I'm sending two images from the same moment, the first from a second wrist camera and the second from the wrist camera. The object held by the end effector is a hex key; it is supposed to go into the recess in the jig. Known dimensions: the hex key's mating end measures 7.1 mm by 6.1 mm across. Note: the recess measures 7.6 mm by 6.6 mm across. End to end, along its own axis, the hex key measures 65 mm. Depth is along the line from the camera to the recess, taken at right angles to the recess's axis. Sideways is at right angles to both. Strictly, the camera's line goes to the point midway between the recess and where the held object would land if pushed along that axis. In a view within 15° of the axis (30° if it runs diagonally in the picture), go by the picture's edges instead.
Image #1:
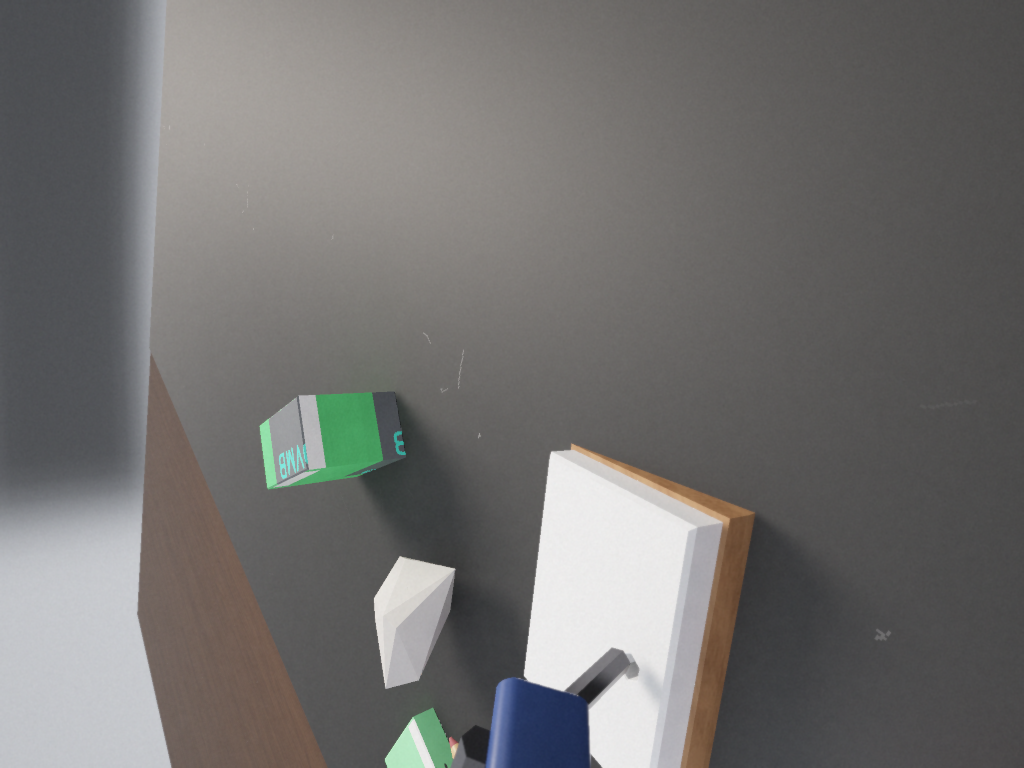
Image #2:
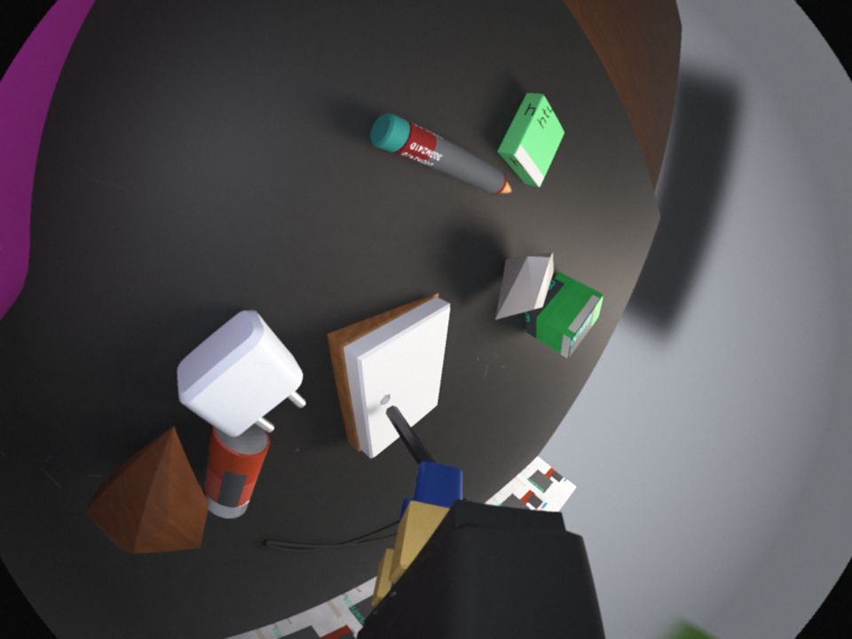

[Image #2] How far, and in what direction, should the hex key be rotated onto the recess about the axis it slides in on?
16 degrees counterclockwise

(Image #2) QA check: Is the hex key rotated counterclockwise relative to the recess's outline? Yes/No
No

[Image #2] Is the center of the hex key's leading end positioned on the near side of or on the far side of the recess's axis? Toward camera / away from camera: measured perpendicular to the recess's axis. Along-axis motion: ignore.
Far side

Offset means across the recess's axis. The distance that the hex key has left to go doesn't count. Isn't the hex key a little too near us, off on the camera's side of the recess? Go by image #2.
No

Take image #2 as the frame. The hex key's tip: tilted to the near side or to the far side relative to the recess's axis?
Far side

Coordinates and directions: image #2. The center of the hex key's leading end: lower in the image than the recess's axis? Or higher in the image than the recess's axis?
Lower

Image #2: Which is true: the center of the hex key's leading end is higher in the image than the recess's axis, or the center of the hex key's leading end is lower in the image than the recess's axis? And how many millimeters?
Lower, 2.0 mm

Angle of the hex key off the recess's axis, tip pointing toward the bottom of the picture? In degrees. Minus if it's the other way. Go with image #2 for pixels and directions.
-15

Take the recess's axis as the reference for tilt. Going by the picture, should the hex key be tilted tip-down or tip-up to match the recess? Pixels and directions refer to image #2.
tip-down

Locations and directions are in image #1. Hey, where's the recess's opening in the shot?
(629, 667)

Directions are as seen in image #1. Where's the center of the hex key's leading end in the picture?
(619, 658)

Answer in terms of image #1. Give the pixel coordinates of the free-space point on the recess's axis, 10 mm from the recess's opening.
(600, 677)

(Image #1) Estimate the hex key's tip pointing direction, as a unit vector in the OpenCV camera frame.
[0.65, -0.13, 0.75]

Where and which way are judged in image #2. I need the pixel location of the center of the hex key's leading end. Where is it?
(391, 409)

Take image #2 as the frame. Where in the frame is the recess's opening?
(385, 400)

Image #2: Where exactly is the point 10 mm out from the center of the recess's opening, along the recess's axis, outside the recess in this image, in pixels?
(399, 411)

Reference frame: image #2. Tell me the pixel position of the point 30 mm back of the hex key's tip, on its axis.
(419, 452)

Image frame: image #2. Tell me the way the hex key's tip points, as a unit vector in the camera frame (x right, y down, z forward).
[-0.50, -0.46, 0.73]

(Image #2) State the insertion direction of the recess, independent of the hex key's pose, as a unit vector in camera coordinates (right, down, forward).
[-0.75, -0.41, 0.52]

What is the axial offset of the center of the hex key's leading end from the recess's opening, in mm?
4.2 mm

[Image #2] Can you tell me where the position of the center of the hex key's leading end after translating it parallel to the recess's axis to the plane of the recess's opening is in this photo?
(385, 405)

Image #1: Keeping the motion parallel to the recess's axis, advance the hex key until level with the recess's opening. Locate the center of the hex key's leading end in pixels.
(631, 655)

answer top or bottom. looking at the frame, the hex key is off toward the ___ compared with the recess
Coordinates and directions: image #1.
top

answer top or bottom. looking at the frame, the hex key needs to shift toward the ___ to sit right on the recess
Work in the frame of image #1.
bottom
